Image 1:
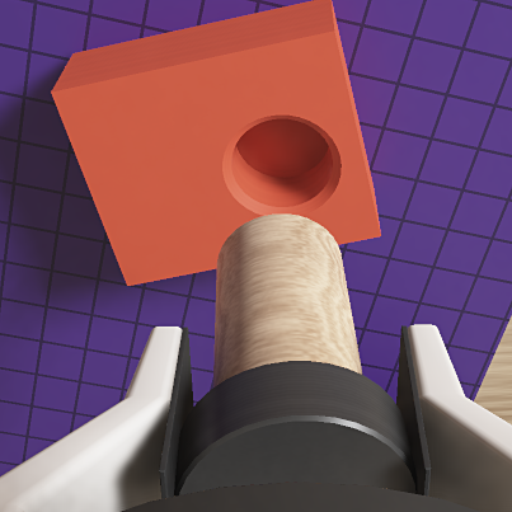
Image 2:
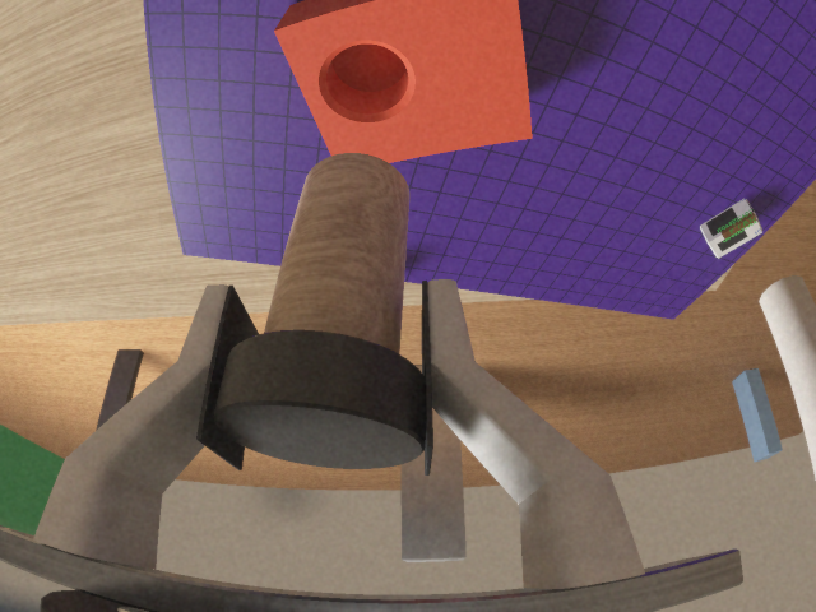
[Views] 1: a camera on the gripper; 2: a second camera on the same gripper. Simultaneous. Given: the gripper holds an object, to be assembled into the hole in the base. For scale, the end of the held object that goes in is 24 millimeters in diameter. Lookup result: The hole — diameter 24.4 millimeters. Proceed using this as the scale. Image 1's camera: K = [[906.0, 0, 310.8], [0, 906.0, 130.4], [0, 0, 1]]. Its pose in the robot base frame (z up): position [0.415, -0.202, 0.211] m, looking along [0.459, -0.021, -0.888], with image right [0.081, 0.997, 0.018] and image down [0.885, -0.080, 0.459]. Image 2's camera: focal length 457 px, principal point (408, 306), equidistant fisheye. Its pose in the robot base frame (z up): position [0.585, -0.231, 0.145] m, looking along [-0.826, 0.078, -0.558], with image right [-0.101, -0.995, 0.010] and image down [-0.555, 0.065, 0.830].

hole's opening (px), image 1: (282, 168)
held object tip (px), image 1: (279, 266)
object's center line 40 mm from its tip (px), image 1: (291, 421)
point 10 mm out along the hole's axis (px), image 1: (281, 190)
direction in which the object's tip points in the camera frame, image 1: [-0.07, -0.46, 0.89]
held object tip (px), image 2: (356, 194)
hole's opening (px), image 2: (366, 83)
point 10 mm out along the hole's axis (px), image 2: (364, 100)
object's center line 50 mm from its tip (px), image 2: (322, 407)
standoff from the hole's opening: 45 mm
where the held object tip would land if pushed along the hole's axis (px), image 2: (367, 95)
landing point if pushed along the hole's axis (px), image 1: (282, 153)
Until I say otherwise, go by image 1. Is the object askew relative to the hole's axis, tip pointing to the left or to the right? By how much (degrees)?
left, 3°
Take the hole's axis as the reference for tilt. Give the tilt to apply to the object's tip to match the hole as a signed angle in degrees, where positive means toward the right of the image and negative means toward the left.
+3°
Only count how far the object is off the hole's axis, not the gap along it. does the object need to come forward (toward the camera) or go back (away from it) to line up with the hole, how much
back, 4 mm
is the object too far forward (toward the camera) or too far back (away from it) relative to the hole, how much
too far forward, 4 mm
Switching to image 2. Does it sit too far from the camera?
Yes.
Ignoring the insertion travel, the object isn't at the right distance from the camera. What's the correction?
Bring it closer to the camera.
